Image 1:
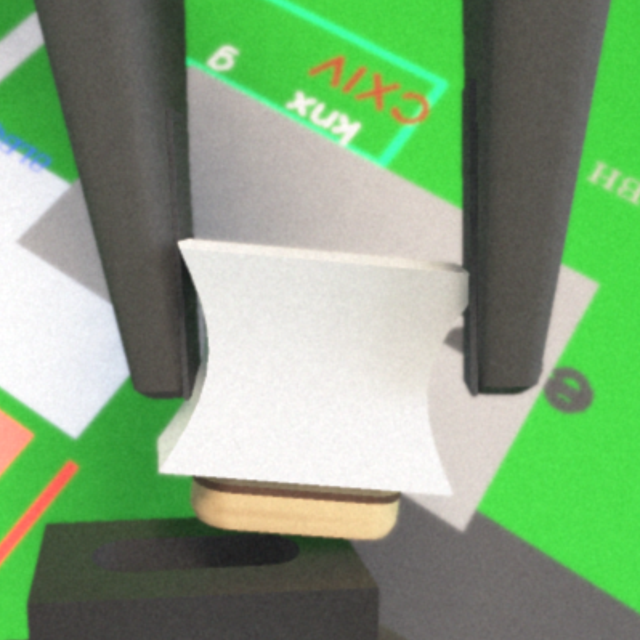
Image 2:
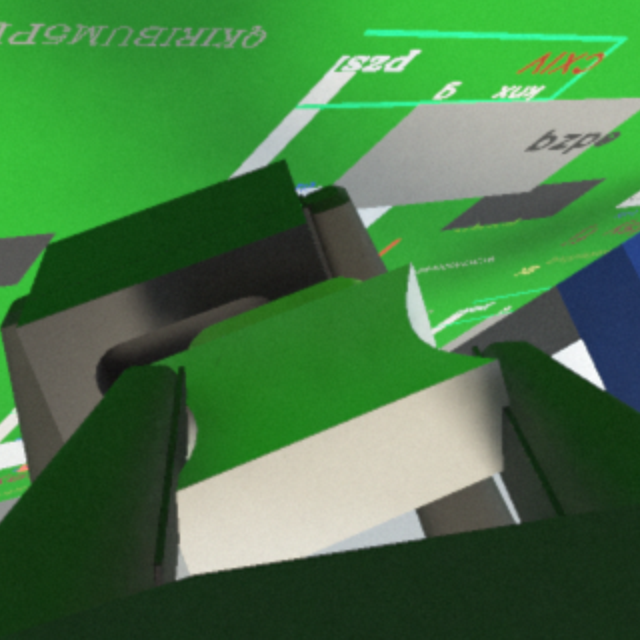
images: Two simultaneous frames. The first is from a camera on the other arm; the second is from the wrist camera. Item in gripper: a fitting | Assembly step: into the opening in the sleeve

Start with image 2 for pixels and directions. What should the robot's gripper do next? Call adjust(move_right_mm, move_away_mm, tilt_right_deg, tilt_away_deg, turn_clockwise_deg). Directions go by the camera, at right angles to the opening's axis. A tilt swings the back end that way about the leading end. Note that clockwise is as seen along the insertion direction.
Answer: adjust(-10.0, 2.7, -7, -1, -2)
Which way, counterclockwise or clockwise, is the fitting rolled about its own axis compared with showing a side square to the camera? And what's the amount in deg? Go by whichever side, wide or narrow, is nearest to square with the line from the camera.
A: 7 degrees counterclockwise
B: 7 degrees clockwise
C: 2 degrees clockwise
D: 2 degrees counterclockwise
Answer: B
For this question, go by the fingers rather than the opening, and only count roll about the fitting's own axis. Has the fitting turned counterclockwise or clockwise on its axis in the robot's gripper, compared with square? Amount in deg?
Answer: counterclockwise, 15 degrees
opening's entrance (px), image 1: (196, 551)
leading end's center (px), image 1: (291, 519)
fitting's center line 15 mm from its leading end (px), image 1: (309, 385)
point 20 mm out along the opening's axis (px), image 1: (192, 370)
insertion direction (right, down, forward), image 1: [0.02, 0.98, 0.19]
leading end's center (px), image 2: (281, 331)
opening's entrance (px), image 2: (192, 352)
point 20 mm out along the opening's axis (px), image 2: (193, 450)
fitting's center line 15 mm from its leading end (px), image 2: (313, 398)
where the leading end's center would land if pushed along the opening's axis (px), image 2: (278, 319)
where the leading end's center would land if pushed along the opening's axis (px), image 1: (291, 546)
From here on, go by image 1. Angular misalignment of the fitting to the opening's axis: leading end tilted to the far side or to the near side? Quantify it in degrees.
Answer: far side, 1 degree
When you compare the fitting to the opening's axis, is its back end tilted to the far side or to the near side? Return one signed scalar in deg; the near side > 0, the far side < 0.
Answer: 1
